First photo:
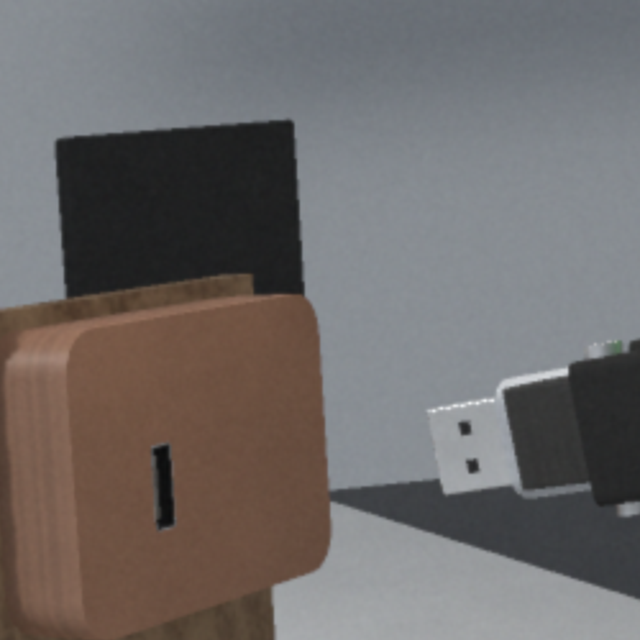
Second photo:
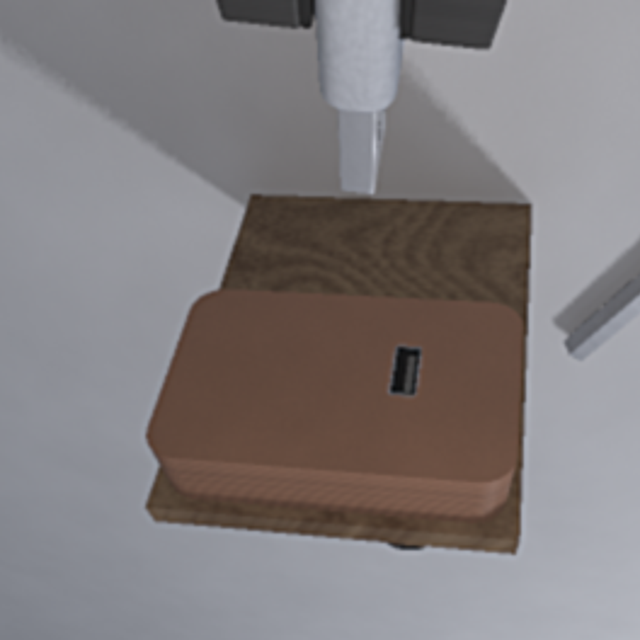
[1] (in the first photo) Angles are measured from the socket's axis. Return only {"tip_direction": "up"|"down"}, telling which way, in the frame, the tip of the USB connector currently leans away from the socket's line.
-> {"tip_direction": "down"}

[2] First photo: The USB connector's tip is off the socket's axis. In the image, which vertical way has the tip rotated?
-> Down

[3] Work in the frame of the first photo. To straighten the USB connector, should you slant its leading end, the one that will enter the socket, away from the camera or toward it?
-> toward

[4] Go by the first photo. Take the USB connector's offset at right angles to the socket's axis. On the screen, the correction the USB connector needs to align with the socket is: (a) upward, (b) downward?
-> (b) downward

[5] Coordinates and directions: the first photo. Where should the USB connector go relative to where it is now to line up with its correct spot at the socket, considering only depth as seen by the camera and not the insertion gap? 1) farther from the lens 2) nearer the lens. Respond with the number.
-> 2
